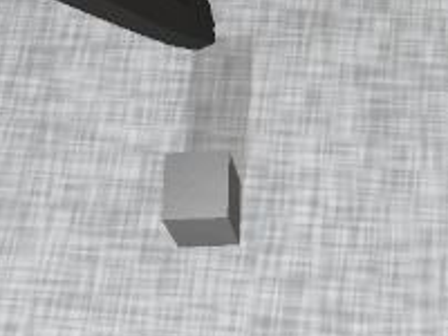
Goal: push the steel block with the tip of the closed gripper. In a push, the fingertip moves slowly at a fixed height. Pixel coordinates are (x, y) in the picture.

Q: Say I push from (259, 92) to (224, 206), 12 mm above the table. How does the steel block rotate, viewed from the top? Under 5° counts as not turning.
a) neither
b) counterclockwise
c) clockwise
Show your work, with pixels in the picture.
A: In the picture, it goes mostly down.
The center of mass is at (203, 200).
The push's line passes right of the center of mass.
Pushing down, right of the center of mass, turns it clockwise.
Answer: c
